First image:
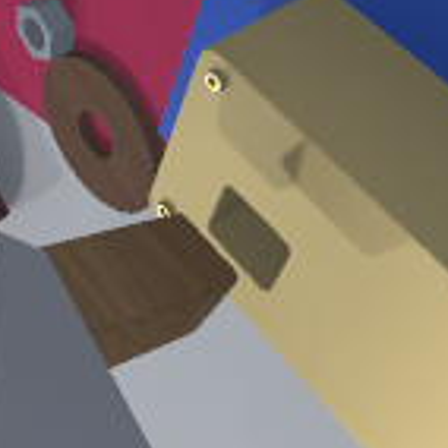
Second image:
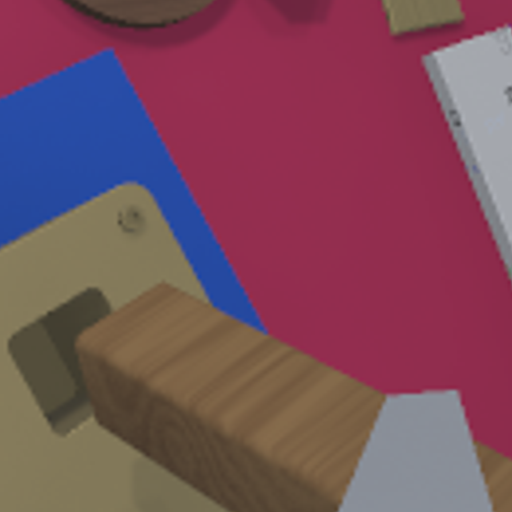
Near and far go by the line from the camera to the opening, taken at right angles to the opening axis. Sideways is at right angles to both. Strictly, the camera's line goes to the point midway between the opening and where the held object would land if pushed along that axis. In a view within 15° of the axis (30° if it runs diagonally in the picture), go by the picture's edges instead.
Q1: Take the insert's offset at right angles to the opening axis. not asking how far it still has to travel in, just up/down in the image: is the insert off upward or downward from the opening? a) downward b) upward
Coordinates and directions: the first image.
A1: b
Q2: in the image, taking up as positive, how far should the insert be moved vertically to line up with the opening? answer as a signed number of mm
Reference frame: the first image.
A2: -1.1 mm
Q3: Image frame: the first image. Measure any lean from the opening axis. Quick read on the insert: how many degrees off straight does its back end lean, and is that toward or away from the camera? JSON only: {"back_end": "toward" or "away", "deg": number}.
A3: {"back_end": "toward", "deg": 29}
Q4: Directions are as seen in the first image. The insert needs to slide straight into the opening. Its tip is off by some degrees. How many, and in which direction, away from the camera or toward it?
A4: 29 degrees, away from the camera.
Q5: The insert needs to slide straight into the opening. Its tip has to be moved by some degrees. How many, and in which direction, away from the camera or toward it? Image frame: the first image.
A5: 29 degrees, toward the camera.
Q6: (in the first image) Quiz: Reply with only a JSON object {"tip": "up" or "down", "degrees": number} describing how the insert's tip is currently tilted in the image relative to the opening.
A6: {"tip": "down", "degrees": 8}
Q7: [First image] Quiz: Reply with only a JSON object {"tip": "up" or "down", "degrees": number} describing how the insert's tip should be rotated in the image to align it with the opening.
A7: {"tip": "up", "degrees": 8}
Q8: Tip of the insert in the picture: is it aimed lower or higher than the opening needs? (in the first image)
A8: lower
